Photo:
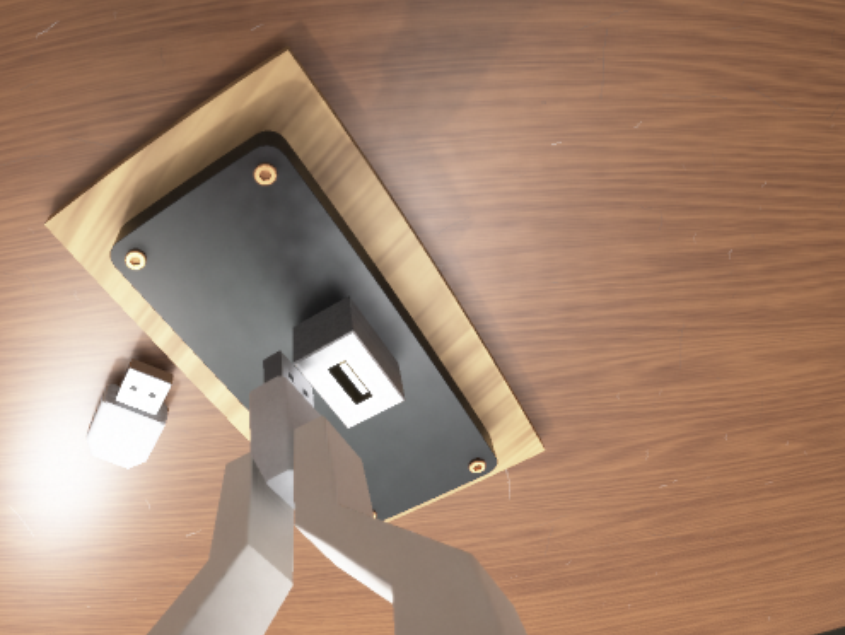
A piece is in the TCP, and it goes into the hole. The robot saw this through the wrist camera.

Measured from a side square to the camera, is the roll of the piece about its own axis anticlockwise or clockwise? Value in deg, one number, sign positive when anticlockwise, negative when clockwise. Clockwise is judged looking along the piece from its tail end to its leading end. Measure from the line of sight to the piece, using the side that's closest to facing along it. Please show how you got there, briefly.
Across its leading end, its midline runs from [278, 377] to [296, 367]
Square to the camera, that would run from [276, 373] to [298, 371]
So it's rolled about 31° anticlockwise
So: +31
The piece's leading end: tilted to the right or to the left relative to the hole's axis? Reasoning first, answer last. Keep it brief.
Leading end at [287, 372]
10 mm back along its center line: [290, 404]
If it were straight, that would be at [287, 403]
The difference has a component of 2.9 px to the right
At about 5.02 px/mm, that's 2.9 / 5.02 = 0.6 mm
Its tail end leans asin(0.6 / 10) = 3° that way, so its leading end points to the left
So: Left
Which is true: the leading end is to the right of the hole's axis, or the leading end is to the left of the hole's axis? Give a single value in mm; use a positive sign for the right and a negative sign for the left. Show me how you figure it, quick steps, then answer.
Leading end at [287, 372], hole at [350, 382]
Gap along the axis ≈ 3.5 mm
Pushed straight in, it lands at [287, 362]
Its miss has a component of 61.9 px to the left
Scale that way ≈ 4.64 px/mm
Offset = 61.9 / 4.64 = 13.3 mm
So: -13.3
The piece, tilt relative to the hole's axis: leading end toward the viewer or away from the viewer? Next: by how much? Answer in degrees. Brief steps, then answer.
Leading end at [287, 372]
10 mm back along its center line: [290, 404]
If it were straight, that would be at [287, 403]
The difference has a component of 1.0 px away from the viewer
At about 3.87 px/mm, that's 1.0 / 3.87 = 0.3 mm
Its tail end leans asin(0.3 / 10) = 2° that way, so its leading end points toward the viewer
So: 2° toward
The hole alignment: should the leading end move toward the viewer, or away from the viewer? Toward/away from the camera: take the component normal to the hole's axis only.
Away
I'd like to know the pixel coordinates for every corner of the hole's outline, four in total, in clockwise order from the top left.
[326, 369], [345, 359], [374, 396], [355, 405]
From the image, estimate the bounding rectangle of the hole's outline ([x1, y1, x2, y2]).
[326, 359, 374, 405]
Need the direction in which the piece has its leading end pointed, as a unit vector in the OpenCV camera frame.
[-0.06, -0.64, 0.76]
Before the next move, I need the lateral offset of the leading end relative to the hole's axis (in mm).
14.7
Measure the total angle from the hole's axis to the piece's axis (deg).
4
